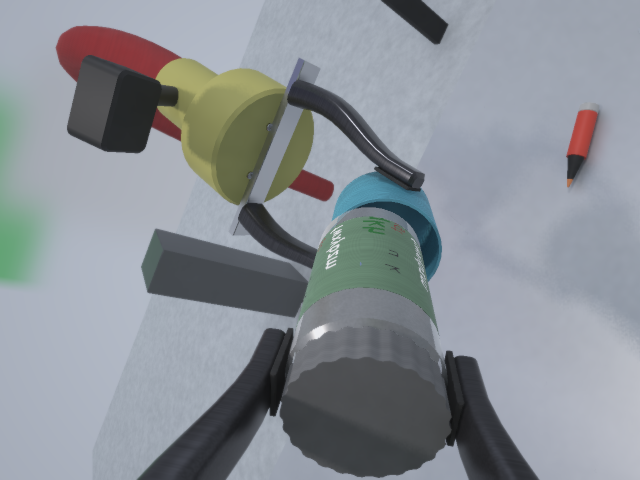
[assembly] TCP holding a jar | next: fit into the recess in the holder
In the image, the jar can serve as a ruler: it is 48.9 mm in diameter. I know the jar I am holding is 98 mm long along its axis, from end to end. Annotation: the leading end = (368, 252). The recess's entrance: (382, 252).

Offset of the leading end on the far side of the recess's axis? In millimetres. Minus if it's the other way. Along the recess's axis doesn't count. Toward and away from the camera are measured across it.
-2.9
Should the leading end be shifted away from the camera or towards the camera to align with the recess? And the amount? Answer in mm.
Away, 2.9 mm
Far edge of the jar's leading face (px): (369, 290)
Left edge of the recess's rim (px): (328, 252)
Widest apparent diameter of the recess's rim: 110 px
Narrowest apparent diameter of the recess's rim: 96 px
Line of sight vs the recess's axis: 28 degrees
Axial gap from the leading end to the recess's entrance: 5.5 mm
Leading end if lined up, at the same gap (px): (383, 257)
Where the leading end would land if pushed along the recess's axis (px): (368, 247)
